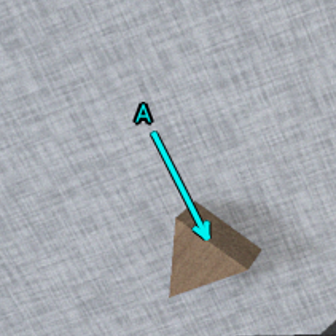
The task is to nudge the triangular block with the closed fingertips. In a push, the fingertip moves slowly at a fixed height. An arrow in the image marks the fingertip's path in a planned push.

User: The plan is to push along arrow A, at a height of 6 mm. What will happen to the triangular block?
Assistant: It slides along with almost no turn.
